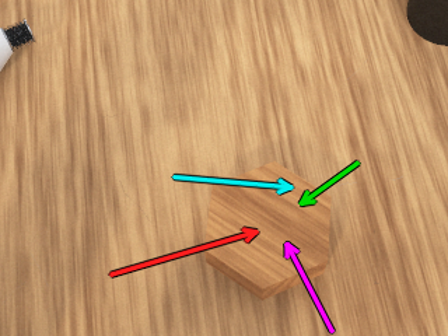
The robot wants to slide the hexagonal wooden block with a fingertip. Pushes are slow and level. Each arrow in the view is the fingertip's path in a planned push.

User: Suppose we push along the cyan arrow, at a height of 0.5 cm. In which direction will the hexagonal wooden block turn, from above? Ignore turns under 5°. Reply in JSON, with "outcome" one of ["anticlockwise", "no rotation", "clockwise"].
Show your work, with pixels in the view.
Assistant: The push goes from [174, 177] to [290, 187].
In the view, it goes mostly right.
The center of mass is at [268, 229].
The push's line passes above the center of mass.
Pushing right, above the center of mass, turns it clockwise.
Answer: {"outcome": "clockwise"}
